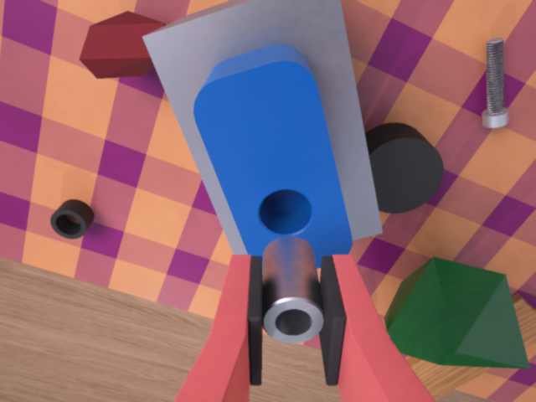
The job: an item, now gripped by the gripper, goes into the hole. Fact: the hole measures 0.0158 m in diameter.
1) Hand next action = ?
Move the item 1.1 mm farther from the camera. Then slide it straight in.
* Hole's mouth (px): [285, 213]
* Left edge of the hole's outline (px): [259, 215]
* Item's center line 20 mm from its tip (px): [293, 317]
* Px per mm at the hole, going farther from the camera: 2.8
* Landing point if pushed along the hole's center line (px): [285, 210]
